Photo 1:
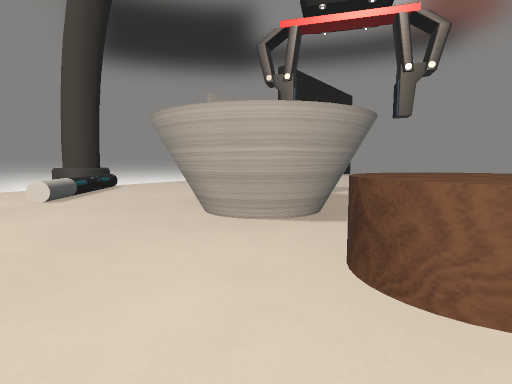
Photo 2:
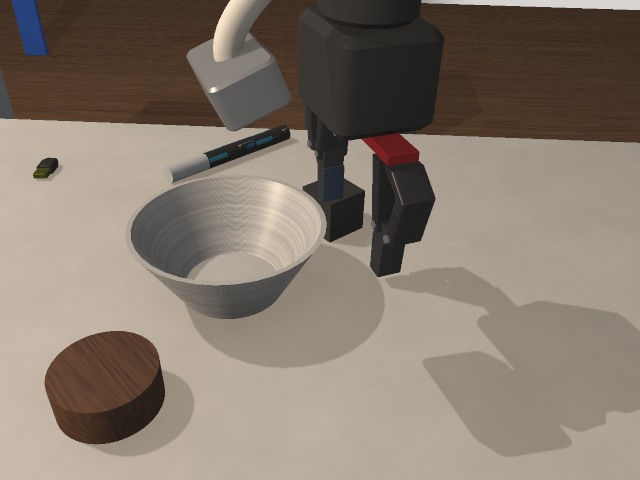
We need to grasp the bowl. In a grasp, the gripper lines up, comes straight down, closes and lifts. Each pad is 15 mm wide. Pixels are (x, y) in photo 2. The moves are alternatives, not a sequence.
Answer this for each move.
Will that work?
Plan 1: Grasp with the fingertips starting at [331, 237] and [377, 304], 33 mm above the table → No
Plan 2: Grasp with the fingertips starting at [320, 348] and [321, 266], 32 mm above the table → No
